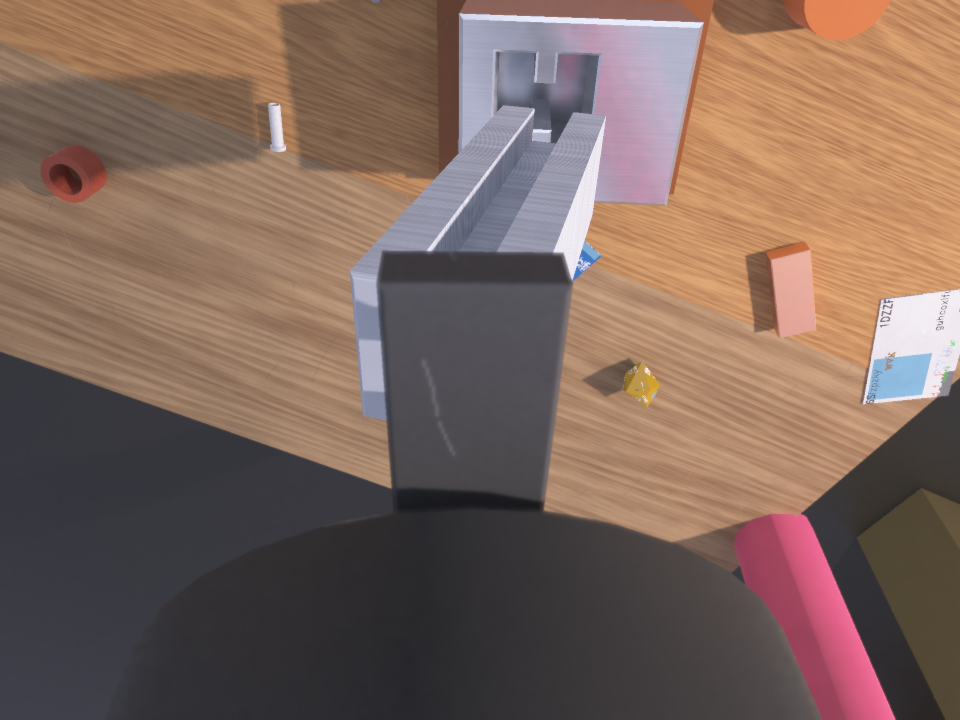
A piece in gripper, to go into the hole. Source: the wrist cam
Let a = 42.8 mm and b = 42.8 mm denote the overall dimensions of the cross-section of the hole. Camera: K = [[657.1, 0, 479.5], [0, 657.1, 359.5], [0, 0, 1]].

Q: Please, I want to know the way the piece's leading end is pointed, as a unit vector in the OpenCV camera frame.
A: [0.25, -0.55, 0.80]
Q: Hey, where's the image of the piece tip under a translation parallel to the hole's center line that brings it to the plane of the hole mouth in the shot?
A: [547, 122]
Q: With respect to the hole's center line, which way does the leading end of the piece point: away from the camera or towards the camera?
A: away
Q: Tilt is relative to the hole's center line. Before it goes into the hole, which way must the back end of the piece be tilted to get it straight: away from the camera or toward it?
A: The back end must be tilted 3° away from the camera.
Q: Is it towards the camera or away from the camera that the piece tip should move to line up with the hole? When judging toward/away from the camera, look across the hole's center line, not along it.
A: towards
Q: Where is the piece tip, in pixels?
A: [549, 160]
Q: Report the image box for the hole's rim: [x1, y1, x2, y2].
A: [492, 52, 598, 158]
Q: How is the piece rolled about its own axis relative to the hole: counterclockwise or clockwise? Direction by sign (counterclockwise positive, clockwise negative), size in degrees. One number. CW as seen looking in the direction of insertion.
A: 0
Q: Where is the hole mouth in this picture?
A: [543, 107]
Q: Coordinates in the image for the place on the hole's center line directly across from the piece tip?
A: [544, 144]
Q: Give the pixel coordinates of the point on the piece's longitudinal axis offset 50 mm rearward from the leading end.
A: [523, 208]
